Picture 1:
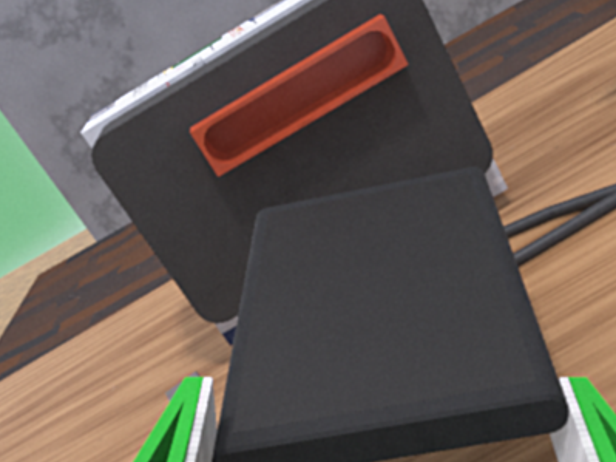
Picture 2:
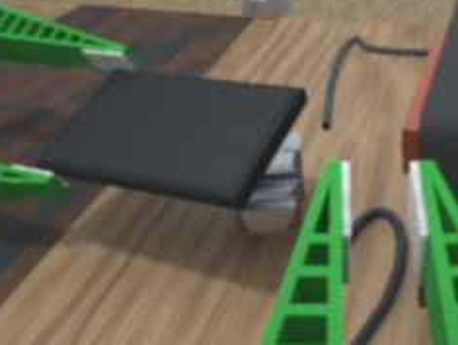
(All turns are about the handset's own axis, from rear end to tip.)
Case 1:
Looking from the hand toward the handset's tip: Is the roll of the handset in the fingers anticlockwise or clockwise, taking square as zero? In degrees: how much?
anticlockwise, 12 degrees
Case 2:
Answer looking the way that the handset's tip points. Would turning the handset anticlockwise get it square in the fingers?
no
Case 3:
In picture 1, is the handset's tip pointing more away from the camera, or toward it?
away
